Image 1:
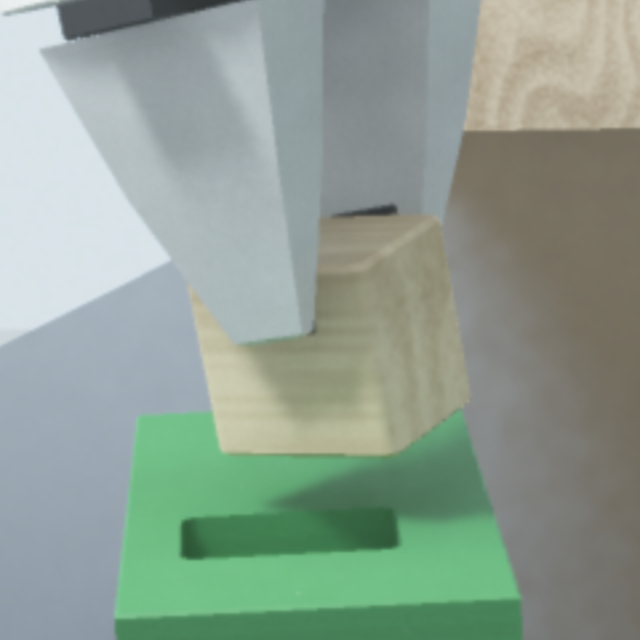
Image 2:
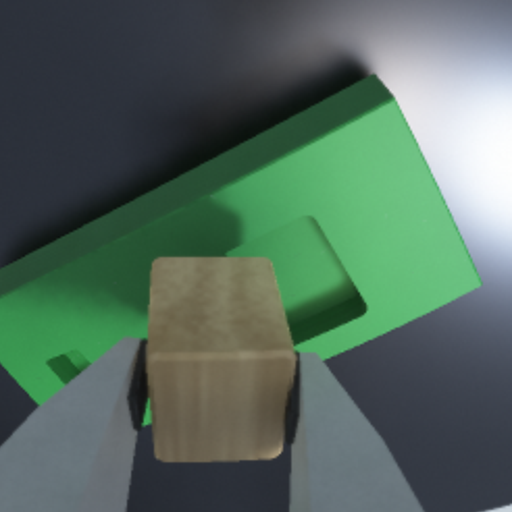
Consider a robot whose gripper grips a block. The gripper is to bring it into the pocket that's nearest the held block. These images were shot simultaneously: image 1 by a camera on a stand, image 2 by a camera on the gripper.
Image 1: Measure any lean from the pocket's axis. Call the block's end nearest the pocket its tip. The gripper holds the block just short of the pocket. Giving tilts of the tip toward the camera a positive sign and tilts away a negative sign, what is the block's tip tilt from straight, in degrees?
-5°

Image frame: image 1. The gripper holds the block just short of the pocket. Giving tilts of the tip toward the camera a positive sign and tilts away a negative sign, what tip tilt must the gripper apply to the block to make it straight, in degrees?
+5°

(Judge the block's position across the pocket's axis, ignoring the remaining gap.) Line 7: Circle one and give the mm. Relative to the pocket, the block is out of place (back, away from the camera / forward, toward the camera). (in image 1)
Back, away from the camera, 17.1 mm

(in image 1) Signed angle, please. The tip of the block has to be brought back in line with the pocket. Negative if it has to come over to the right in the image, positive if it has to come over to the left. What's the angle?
8°

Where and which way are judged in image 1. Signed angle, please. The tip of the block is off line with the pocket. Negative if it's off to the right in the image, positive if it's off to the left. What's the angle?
-8°

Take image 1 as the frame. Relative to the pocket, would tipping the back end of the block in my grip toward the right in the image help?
Yes

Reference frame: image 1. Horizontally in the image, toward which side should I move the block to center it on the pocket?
The left.

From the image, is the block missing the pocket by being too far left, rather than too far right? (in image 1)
No

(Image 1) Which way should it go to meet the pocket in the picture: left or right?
Left
